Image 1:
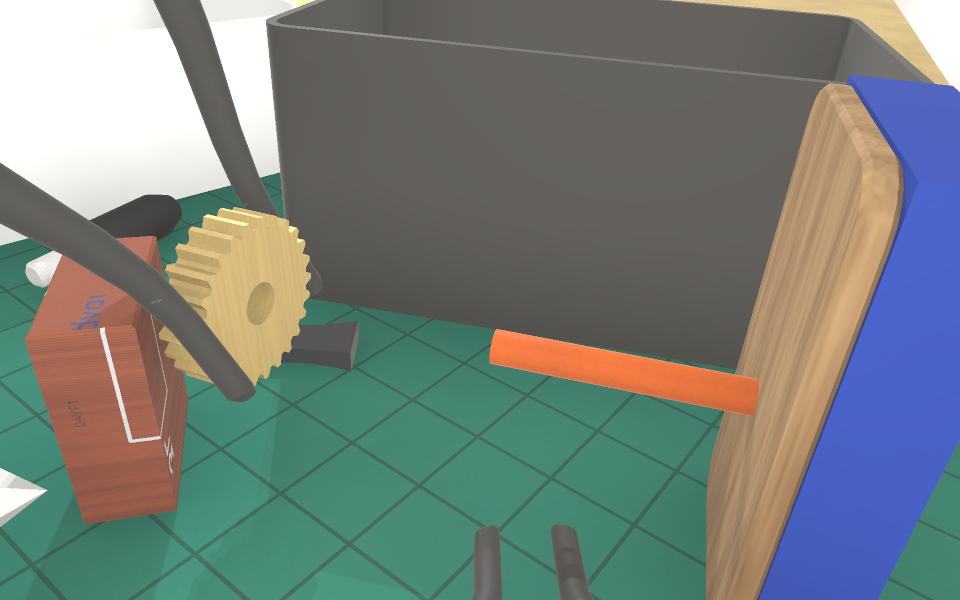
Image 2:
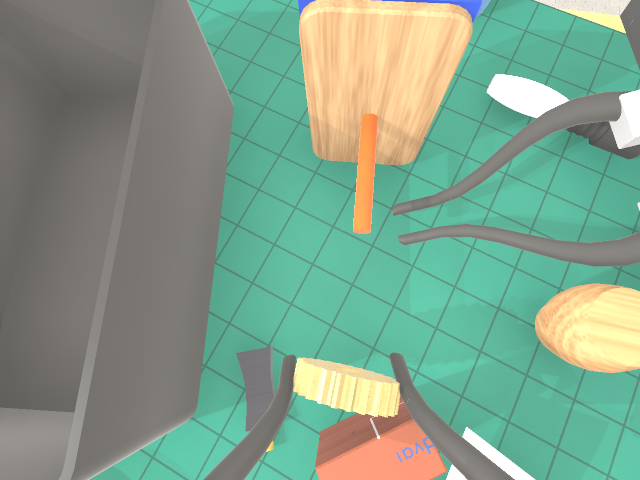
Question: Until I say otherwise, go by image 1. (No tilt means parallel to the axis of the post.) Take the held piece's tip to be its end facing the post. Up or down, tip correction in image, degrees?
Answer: Up 3°
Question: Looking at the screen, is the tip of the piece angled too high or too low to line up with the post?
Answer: Too low
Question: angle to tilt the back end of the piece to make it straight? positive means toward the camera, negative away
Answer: +6°
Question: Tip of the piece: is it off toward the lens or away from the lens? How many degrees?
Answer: Toward the lens, 6°
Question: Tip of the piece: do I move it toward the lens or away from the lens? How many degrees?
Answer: Away from the lens, 6°
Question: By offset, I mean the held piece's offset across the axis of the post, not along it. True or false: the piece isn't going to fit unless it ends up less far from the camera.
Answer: True
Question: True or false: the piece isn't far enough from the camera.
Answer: False
